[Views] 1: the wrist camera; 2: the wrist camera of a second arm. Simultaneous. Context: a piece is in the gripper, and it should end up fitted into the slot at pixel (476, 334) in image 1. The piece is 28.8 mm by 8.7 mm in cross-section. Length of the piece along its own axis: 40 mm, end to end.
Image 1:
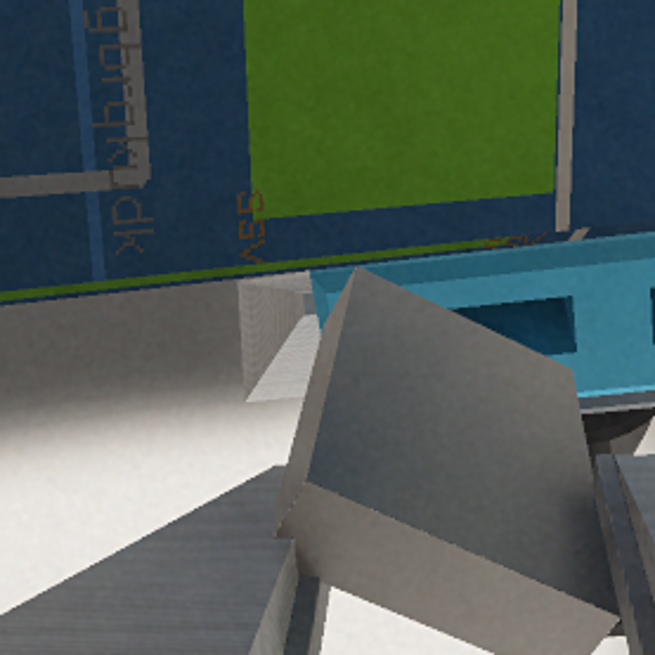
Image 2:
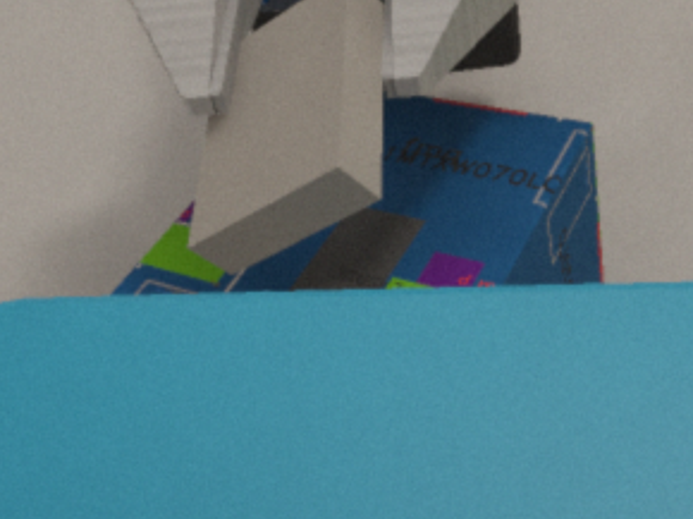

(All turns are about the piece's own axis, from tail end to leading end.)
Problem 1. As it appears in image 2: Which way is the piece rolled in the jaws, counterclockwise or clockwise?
Counterclockwise
